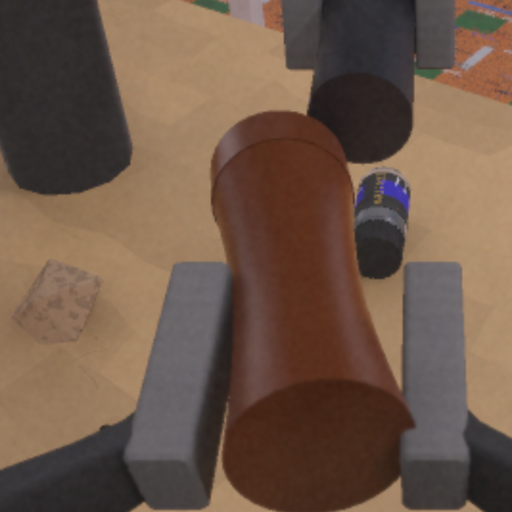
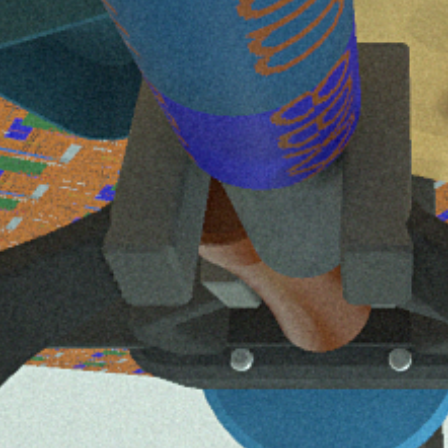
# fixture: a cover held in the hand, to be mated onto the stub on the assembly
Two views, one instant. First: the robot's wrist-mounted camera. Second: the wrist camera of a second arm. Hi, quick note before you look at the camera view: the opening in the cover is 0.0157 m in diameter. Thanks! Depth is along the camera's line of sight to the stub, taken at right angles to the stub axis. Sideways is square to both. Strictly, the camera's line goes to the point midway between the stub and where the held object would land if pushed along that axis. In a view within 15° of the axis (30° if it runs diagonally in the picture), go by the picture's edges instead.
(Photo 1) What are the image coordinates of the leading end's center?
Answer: (279, 171)
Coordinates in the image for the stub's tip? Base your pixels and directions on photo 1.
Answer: (360, 120)
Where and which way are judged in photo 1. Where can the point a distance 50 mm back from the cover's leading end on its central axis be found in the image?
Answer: (317, 424)
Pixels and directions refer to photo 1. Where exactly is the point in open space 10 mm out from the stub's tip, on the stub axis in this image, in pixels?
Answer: (356, 163)
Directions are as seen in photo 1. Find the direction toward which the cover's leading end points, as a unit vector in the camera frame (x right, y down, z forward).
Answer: [-0.19, -0.61, 0.77]
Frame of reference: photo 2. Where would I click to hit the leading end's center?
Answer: (225, 181)
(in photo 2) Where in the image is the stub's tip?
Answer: (304, 224)
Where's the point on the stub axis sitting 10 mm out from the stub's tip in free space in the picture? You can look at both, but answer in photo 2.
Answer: (310, 244)
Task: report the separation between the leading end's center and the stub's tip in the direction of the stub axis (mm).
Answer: 2.3 mm
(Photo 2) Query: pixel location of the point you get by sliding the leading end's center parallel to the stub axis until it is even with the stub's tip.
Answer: (222, 176)
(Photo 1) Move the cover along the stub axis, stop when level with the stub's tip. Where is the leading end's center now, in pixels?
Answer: (281, 162)
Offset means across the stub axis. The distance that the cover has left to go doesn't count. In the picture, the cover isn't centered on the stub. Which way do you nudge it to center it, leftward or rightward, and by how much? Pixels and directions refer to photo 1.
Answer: Rightward, 10.1 mm
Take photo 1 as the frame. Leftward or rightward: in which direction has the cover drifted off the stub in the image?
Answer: Leftward
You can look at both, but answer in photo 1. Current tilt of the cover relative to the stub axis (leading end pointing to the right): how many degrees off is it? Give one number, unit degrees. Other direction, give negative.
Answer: -10
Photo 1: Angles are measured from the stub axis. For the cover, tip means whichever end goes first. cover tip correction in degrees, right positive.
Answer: 10
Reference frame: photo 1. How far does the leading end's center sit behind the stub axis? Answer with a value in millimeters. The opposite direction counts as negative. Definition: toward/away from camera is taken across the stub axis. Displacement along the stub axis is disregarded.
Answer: 9.2
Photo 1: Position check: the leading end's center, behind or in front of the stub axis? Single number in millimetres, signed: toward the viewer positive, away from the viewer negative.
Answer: -9.2
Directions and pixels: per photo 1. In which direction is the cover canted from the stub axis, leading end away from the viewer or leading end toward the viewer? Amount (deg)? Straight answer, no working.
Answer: Away, 9 degrees
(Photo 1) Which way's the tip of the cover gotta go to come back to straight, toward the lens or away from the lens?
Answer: Toward
